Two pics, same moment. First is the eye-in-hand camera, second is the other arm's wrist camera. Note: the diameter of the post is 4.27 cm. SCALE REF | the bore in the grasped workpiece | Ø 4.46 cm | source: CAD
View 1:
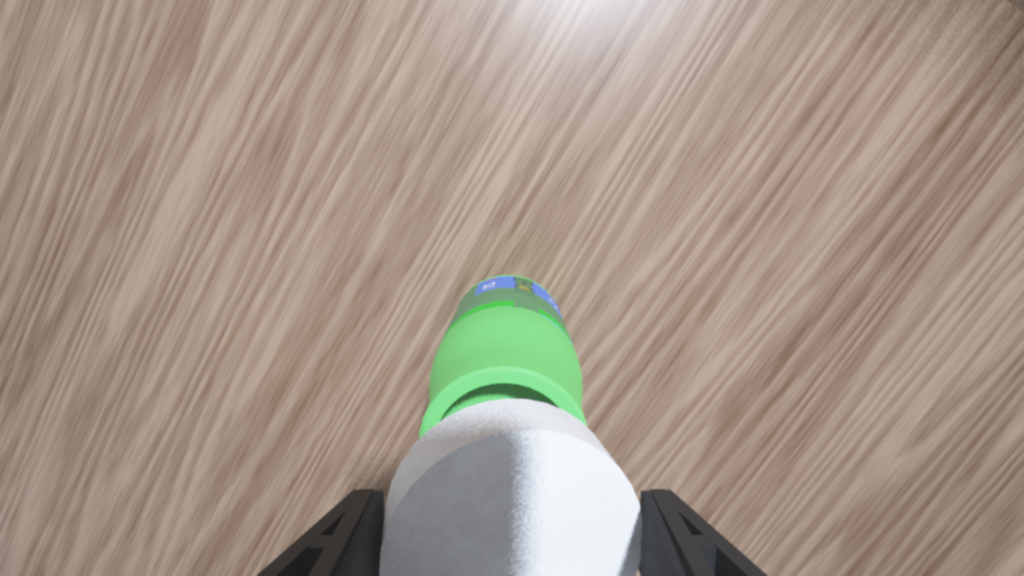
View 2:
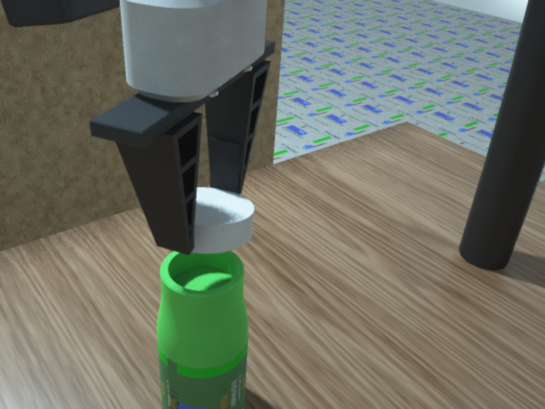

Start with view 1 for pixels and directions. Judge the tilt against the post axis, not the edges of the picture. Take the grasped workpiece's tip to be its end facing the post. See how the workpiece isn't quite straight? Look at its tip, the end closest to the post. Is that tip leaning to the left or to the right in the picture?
Left

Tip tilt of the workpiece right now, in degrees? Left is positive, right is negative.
+10.4°

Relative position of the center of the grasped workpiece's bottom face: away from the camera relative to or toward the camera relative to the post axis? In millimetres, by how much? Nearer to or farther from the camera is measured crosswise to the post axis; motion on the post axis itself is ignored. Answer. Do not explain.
Away, 0.4 mm

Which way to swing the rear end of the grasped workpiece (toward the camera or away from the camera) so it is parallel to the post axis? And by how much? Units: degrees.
Away, 2.2°
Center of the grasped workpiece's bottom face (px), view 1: (504, 508)
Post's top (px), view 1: (504, 449)
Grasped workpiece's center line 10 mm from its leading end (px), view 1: (513, 540)
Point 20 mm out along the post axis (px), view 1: (502, 499)
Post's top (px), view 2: (202, 267)
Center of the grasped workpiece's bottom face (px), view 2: (203, 231)
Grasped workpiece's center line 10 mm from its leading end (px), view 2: (204, 212)
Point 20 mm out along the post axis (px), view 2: (202, 235)
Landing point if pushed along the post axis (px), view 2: (203, 267)
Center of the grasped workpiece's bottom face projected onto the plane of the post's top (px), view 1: (505, 450)

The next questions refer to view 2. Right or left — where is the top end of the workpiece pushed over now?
It is pushed over to the right.
